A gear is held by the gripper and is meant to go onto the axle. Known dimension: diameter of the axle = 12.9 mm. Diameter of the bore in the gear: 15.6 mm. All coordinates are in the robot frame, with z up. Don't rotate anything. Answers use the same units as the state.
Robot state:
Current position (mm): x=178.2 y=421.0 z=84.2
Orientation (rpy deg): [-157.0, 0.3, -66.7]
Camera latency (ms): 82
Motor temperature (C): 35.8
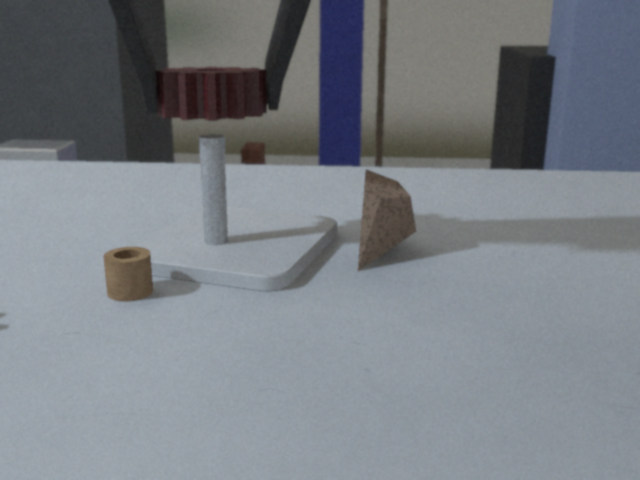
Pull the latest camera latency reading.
82 ms
